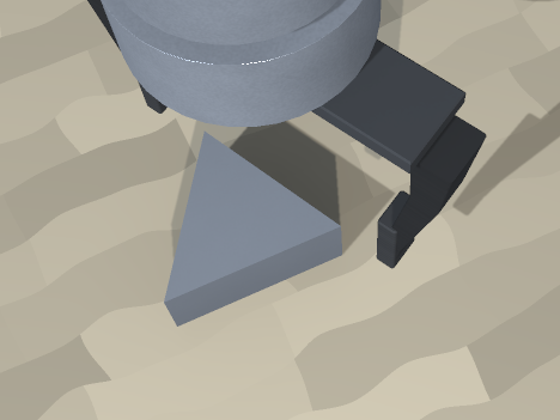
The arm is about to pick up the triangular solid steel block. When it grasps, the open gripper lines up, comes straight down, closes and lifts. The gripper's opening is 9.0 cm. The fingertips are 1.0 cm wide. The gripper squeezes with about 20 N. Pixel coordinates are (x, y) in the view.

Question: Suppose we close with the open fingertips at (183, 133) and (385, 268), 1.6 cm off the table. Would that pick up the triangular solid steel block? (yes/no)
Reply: yes
